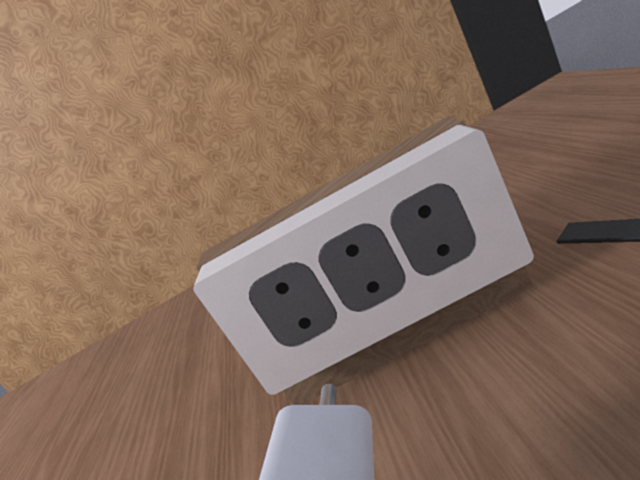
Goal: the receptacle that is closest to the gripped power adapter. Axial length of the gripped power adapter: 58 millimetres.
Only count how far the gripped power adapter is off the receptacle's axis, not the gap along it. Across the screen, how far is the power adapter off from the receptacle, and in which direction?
8.5 mm to the right
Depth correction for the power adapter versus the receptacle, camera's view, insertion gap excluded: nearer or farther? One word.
nearer
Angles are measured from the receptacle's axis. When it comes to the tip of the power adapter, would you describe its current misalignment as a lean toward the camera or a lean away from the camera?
Away
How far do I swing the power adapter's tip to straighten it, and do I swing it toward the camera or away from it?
6°, toward the camera
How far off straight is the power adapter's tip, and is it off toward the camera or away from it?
6°, away from the camera
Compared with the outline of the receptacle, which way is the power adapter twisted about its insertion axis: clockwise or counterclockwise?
It's twisted clockwise.
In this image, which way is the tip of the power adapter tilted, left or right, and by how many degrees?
Right, 9 degrees
